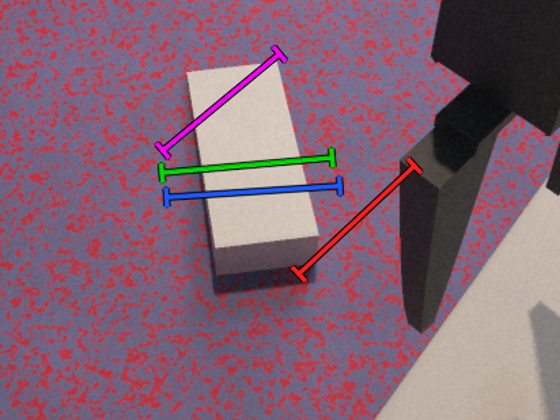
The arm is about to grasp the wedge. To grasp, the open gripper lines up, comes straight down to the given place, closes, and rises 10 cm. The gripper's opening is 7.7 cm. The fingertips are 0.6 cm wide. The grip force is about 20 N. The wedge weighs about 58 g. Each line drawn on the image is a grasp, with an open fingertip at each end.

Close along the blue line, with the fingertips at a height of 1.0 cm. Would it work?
Yes
